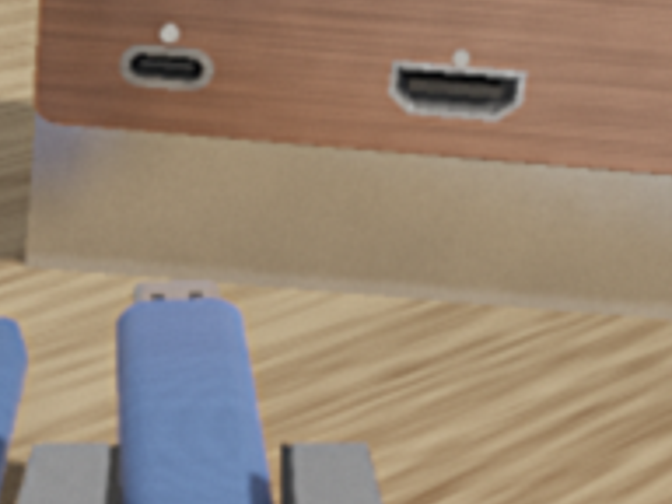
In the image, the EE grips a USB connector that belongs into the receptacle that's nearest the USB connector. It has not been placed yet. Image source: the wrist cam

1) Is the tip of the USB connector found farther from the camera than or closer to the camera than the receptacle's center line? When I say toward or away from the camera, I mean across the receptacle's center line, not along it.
farther
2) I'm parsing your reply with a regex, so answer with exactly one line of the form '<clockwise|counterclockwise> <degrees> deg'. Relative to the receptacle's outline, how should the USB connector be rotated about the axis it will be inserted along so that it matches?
clockwise 5 deg
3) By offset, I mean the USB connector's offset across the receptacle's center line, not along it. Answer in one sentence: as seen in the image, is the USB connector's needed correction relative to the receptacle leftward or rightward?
Its needed correction is leftward.
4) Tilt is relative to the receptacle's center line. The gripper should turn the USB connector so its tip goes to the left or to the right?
So the tip goes to the right.
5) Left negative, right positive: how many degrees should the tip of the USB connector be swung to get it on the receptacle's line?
4°
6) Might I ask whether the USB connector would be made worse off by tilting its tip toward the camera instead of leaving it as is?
No
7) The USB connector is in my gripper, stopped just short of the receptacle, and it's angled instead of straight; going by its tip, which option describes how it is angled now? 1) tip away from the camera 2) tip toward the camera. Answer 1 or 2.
1
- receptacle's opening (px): [166, 67]
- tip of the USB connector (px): [175, 291]
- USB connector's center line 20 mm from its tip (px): [186, 405]
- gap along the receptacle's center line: 45 mm
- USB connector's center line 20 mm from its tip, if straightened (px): [168, 415]
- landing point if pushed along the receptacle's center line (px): [186, 95]
